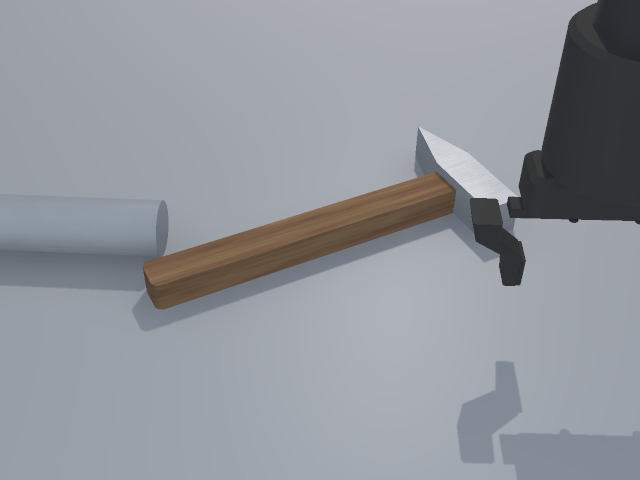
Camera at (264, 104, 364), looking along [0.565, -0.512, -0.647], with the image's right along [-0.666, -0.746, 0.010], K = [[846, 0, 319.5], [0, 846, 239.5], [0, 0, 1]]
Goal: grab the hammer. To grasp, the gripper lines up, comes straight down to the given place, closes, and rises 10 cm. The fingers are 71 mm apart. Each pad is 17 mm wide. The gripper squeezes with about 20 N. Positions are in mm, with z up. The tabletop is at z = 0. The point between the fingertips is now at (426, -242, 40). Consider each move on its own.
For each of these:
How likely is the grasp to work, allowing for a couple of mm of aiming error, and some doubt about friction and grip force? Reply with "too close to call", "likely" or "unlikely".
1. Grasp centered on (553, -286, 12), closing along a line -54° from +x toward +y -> too close to call
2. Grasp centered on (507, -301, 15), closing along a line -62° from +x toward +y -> unlikely
